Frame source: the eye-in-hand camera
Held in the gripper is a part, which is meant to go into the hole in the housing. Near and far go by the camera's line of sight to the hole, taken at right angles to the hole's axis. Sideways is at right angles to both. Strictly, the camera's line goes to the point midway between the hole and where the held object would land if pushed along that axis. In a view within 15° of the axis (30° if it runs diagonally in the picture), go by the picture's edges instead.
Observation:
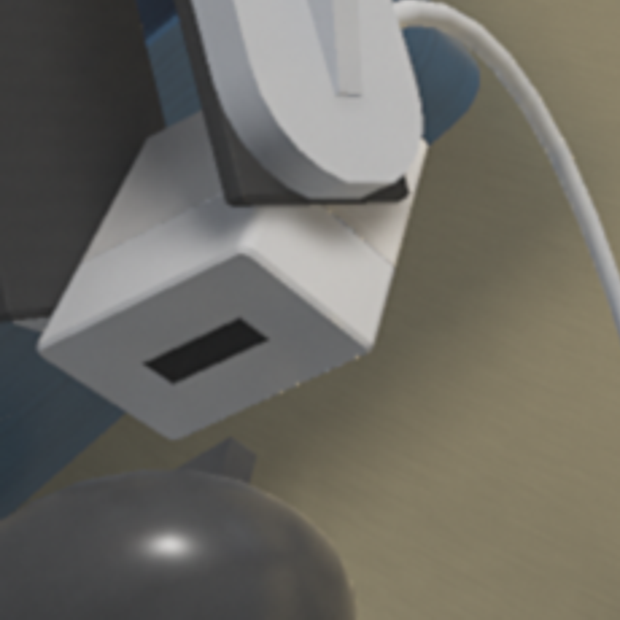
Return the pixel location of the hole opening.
[205, 351]
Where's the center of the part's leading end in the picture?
[196, 471]
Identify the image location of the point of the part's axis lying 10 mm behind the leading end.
[160, 589]
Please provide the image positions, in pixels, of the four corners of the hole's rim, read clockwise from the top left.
[141, 363], [240, 316], [270, 339], [173, 385]
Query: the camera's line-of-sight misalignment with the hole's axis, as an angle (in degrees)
54 degrees
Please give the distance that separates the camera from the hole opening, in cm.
12.5 cm
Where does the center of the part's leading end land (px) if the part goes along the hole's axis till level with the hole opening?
[237, 360]
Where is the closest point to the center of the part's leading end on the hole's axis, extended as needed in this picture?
[161, 462]
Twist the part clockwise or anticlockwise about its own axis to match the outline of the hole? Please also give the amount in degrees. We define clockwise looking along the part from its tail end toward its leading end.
Clockwise, 2 degrees
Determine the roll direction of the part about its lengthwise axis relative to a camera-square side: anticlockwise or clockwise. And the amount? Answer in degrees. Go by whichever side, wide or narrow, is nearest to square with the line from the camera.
Clockwise, 35 degrees
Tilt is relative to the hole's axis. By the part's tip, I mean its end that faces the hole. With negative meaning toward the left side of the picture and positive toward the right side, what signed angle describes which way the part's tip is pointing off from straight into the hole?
-3°
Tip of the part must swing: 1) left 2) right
2
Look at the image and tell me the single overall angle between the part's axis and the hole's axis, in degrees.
6 degrees
